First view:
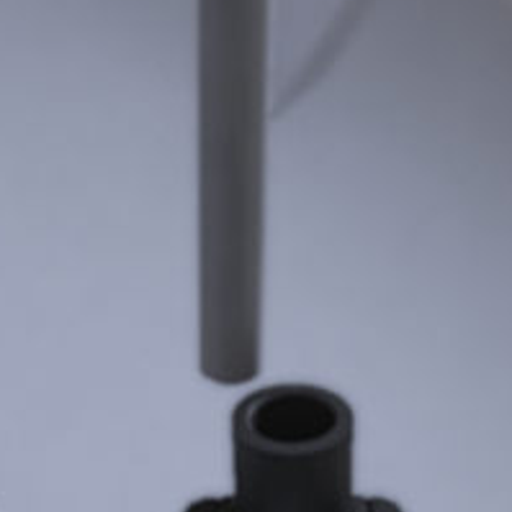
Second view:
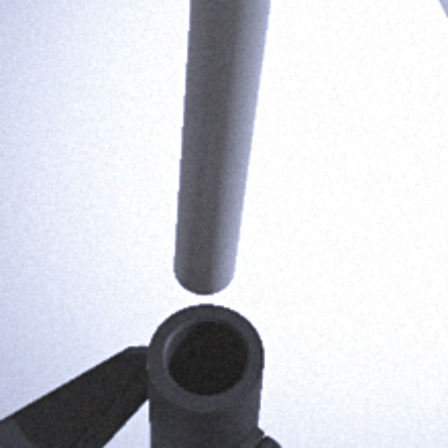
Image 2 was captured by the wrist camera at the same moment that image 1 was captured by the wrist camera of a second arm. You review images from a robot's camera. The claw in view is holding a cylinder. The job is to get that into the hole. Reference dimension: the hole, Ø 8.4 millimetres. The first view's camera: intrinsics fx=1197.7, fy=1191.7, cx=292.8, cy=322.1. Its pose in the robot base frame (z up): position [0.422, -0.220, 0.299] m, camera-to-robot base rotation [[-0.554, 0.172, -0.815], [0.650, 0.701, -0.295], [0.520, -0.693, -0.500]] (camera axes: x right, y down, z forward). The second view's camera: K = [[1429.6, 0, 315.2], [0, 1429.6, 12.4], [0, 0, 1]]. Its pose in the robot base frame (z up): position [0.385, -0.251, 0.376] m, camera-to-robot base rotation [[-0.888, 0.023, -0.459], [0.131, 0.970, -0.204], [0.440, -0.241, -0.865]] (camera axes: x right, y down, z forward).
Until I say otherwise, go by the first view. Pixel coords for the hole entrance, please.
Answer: x=292, y=416

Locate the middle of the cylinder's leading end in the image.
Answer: x=230, y=371

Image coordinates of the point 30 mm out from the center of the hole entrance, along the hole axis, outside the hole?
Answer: x=289, y=129

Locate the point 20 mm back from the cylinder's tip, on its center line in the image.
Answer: x=232, y=195

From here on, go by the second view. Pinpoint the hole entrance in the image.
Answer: x=206, y=356

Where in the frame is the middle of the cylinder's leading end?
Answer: x=204, y=269

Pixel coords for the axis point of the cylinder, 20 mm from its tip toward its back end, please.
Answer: x=214, y=170

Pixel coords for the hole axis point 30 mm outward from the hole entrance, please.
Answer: x=211, y=199

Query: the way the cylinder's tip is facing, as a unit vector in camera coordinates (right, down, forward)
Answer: [-0.11, 0.62, 0.78]

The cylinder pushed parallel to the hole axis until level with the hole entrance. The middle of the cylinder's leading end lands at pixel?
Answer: x=204, y=271

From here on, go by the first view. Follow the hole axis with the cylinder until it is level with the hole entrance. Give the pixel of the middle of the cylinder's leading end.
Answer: x=230, y=374

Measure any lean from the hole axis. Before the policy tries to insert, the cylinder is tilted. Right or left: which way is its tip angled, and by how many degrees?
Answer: Left, 2 degrees

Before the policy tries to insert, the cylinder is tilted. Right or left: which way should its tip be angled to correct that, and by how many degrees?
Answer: Right, 2 degrees

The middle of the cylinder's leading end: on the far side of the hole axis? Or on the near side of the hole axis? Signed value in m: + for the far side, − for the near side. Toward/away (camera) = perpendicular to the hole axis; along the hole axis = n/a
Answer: 0.008

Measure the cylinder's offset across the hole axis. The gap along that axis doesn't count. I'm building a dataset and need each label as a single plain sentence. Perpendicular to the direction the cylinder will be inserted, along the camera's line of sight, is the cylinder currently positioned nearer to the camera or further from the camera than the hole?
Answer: It is positioned further from the camera.

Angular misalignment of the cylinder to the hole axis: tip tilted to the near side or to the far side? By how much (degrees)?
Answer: 0°

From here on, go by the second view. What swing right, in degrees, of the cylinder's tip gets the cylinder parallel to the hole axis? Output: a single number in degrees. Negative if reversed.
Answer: 2

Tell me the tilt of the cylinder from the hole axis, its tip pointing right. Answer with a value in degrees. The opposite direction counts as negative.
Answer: -2
